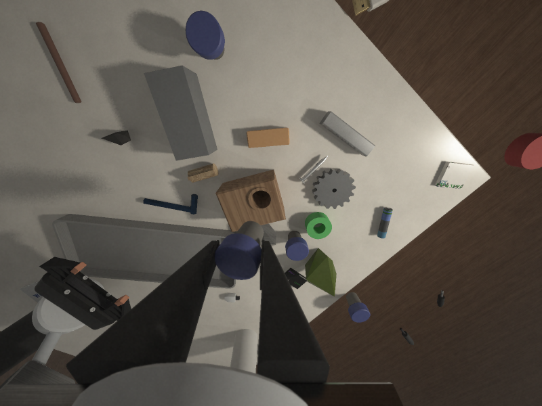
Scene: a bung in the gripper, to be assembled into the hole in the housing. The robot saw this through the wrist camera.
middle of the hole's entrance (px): (261, 199)
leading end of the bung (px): (252, 230)
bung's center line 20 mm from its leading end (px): (243, 247)
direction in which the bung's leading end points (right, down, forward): [0.22, -0.44, 0.87]
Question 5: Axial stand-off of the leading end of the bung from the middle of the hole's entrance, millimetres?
Hard to tell from this far: roughly 60 to 83 mm. A closer look would settle it.
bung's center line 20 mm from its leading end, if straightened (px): (250, 246)
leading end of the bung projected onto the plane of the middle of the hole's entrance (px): (257, 199)
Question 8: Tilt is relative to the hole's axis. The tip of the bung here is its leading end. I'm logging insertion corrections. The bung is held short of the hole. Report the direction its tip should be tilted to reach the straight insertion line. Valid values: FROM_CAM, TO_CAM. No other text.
FROM_CAM
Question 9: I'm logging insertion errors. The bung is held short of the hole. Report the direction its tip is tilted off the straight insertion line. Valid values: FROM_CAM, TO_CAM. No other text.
TO_CAM
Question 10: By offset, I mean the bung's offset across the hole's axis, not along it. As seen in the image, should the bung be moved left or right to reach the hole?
Right
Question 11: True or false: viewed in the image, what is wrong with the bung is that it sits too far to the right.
False
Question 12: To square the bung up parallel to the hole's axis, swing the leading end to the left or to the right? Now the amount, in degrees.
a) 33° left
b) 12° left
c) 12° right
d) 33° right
b
